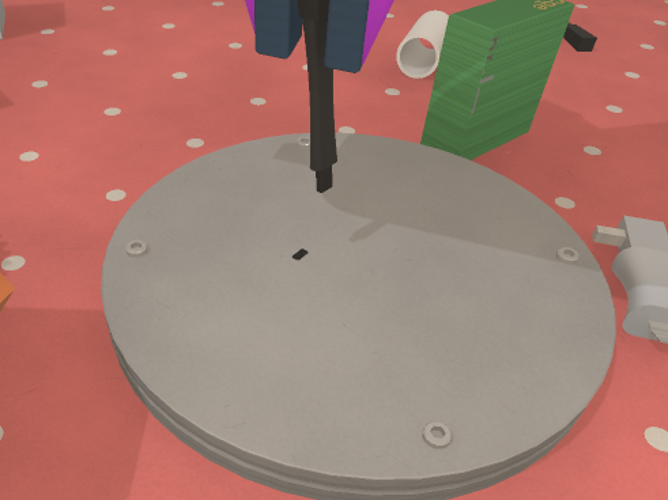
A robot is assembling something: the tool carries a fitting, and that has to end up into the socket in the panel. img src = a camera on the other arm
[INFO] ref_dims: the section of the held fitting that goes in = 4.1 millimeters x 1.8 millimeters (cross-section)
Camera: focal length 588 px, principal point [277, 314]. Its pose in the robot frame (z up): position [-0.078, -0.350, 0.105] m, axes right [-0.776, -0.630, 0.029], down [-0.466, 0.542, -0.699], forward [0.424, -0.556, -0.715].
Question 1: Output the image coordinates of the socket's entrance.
[300, 254]
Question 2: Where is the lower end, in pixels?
[324, 188]
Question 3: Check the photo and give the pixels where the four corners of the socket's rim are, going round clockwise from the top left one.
[290, 257], [302, 248], [309, 252], [298, 261]
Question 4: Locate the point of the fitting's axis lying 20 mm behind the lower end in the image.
[321, 102]
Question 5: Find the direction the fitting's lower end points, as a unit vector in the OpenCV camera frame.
[0.08, 0.76, 0.64]
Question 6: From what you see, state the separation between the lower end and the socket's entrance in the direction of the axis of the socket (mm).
18.2
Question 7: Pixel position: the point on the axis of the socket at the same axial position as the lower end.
[304, 192]
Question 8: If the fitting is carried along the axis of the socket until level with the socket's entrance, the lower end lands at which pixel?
[318, 250]
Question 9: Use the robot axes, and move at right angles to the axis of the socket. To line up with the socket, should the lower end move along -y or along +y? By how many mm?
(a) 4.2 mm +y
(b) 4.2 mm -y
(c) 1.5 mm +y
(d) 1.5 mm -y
a
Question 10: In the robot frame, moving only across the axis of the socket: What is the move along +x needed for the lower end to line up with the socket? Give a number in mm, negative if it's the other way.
2.5
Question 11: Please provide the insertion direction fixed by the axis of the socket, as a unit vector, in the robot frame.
[0.00, 0.00, -1.00]
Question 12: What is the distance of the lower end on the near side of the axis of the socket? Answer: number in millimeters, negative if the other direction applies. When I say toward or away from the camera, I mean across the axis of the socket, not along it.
-2.1
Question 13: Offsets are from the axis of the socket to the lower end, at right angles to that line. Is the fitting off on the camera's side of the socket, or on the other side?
the other side
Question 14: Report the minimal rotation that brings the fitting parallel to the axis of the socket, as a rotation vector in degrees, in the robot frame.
[0, -8, 0]
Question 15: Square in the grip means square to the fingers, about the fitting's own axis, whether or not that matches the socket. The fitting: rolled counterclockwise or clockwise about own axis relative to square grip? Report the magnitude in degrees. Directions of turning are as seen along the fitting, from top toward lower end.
Can't tell exactly from this view: somewhere between 43 deg clockwise and 12 deg clockwise. I'd look again from closer, or from another side.
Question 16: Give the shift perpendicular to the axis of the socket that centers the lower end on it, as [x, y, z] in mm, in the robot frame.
[2.5, 4.2, 0.0]
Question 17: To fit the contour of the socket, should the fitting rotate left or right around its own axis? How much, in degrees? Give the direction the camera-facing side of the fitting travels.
Unclear from this view: somewhere between 2 deg left and 29 deg right. I'd look again from closer, or from another side.
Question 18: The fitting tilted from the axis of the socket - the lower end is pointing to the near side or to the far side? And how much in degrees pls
5 deg to the near side
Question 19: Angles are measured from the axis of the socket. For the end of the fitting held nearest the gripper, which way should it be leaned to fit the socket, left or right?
right
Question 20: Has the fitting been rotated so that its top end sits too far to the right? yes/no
no
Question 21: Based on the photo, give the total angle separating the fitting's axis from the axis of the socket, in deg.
8
